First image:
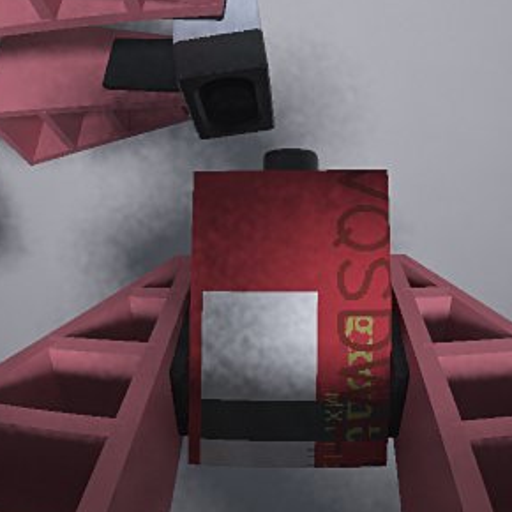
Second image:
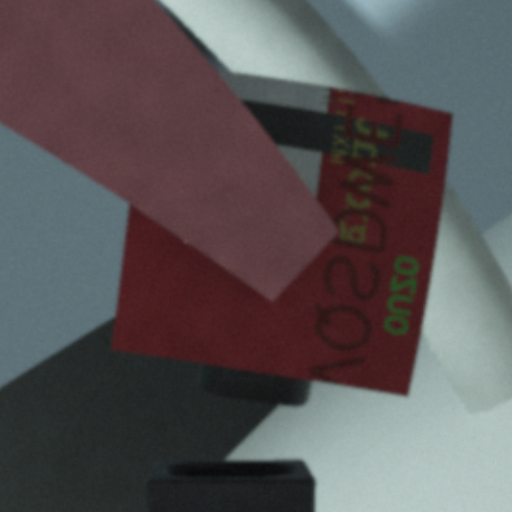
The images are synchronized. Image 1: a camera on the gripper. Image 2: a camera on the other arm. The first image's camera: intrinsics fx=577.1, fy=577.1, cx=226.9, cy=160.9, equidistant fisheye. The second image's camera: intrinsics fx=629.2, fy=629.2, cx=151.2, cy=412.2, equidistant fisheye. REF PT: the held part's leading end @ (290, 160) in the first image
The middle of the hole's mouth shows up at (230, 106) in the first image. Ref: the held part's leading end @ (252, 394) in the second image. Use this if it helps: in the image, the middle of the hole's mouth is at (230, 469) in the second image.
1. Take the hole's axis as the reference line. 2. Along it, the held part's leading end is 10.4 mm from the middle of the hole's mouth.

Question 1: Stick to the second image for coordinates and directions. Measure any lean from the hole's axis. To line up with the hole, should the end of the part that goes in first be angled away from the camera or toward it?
toward
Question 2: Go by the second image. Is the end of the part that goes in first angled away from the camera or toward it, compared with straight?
away
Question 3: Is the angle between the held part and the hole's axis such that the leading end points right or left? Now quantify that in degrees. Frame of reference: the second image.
9.9° left
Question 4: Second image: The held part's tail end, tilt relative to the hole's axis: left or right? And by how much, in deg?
9.9° right
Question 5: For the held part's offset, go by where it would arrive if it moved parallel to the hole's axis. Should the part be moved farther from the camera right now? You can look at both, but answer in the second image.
No
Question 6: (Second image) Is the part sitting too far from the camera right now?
Yes
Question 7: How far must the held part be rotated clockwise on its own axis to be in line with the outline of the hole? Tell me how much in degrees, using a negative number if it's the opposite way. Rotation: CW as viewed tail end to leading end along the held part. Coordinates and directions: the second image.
-0.4
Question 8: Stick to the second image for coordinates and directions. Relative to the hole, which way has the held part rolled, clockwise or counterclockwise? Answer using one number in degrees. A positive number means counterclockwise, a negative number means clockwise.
-0.4
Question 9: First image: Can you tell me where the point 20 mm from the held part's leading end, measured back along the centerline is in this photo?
(290, 274)
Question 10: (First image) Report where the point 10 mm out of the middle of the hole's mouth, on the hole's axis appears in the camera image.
(236, 157)
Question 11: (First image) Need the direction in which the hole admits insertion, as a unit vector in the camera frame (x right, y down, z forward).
[-0.11, -0.91, 0.40]
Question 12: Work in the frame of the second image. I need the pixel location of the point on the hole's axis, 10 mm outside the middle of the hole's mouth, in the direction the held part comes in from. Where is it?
(230, 403)
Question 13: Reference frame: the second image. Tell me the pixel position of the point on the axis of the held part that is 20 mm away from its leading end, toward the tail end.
(272, 272)
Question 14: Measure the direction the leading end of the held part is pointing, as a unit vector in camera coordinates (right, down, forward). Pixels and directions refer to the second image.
[-0.13, 0.95, 0.27]
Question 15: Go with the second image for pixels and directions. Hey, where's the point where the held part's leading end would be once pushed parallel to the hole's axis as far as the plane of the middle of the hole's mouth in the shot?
(253, 457)
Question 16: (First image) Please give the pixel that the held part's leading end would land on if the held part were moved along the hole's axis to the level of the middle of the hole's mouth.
(281, 109)
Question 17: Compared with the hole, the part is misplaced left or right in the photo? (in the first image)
Right
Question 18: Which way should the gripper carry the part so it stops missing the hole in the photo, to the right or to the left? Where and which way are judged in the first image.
It should carry it to the left.
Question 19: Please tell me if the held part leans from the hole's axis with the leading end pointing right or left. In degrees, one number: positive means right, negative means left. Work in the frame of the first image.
8.0
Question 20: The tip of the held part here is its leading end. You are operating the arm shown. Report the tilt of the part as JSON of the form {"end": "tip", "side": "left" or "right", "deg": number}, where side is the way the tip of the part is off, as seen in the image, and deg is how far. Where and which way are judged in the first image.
{"end": "tip", "side": "right", "deg": 8.0}
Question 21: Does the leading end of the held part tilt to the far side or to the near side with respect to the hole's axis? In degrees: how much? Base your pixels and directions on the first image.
9.9° to the near side
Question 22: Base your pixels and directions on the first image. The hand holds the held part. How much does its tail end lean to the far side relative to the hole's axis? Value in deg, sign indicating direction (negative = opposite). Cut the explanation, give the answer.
9.9
